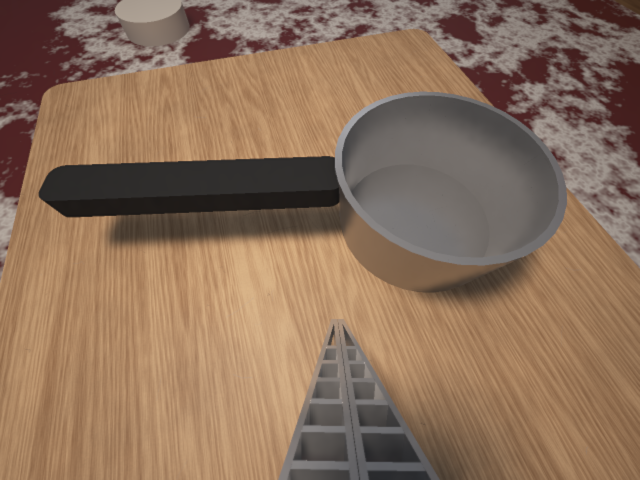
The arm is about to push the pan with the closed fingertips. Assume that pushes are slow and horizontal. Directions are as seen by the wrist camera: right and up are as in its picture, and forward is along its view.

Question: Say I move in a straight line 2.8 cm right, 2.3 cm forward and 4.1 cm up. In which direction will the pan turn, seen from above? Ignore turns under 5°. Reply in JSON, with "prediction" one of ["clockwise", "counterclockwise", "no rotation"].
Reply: {"prediction": "no rotation"}

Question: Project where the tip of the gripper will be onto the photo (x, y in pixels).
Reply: (383, 241)

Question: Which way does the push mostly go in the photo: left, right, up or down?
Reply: up
